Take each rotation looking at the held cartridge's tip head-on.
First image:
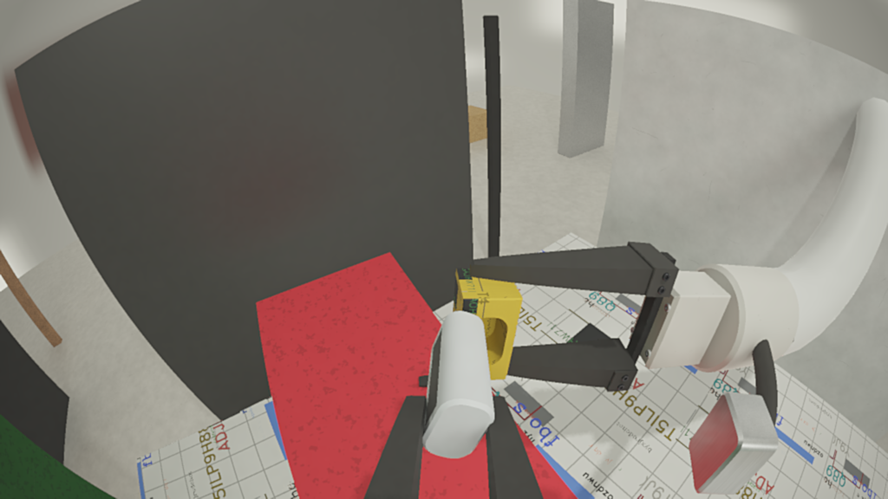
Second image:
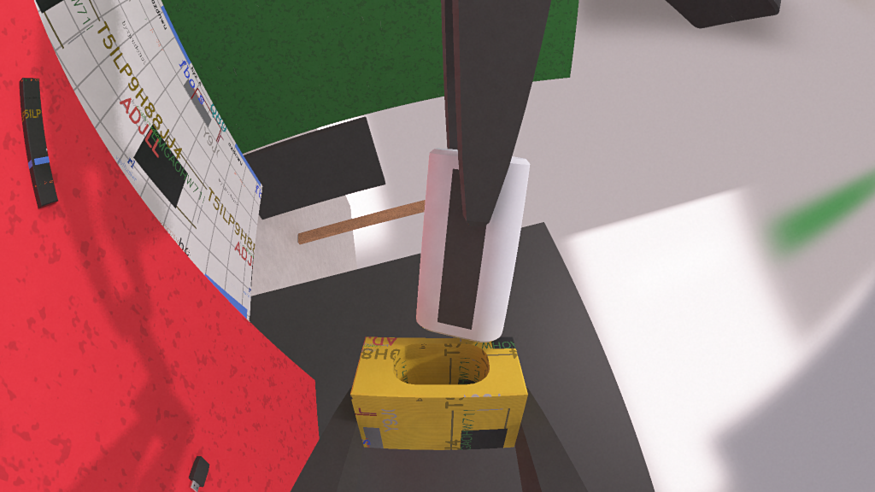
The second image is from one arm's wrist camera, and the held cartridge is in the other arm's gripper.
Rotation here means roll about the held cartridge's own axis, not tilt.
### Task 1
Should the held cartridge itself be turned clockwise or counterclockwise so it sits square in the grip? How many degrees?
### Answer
Clockwise, 21°
